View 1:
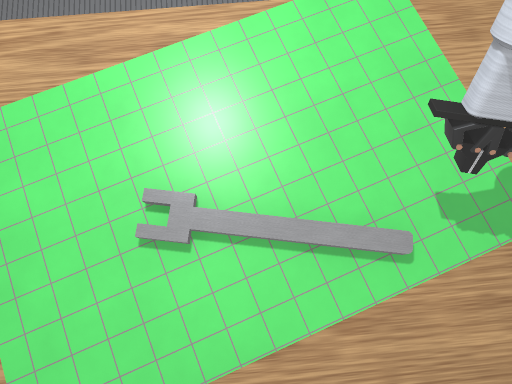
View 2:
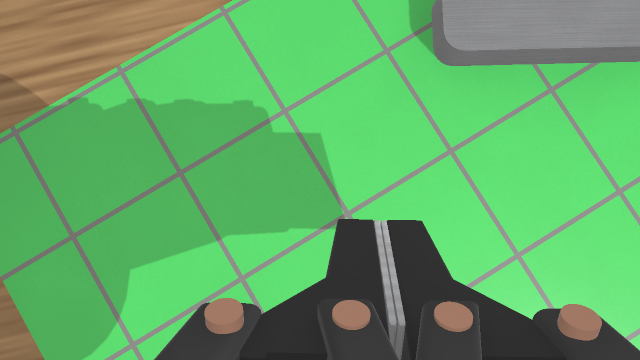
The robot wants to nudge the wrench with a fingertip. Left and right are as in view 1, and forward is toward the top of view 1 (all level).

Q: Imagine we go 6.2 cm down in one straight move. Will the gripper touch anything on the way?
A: Yes
